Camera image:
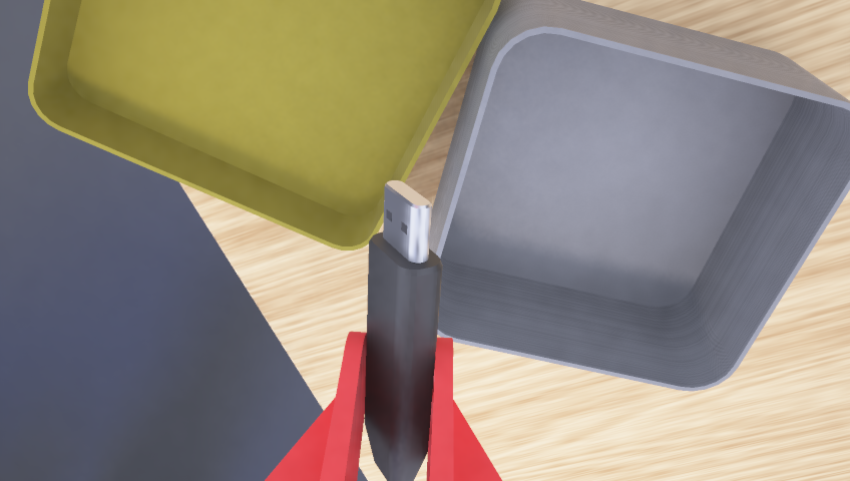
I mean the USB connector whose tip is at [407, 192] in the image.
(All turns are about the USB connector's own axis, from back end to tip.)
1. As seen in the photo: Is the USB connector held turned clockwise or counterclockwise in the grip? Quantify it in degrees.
31° counterclockwise

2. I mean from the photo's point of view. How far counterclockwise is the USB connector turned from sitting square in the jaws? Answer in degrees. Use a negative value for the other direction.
+31

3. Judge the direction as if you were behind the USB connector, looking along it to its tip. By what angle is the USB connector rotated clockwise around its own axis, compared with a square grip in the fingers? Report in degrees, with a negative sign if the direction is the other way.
+31
